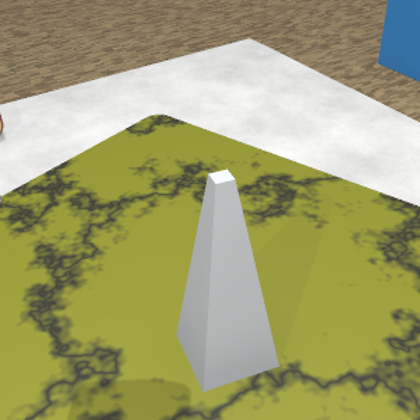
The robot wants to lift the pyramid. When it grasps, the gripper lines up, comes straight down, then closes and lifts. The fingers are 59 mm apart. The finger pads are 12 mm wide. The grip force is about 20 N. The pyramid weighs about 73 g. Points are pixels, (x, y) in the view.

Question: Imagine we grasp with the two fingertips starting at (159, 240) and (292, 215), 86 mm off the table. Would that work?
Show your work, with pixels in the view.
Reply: Way in: clear.
The fingers overlap it by 21 mm from their tips.
Width at the pads: 15 mm
Once gripped, the pads press on it about 10° from head-on.
Weight: about 73 g
Center of mass: (225, 306), 5 mm horizontally from the middle of where it's gripped
The pads can hold that.
Answer: Yes.
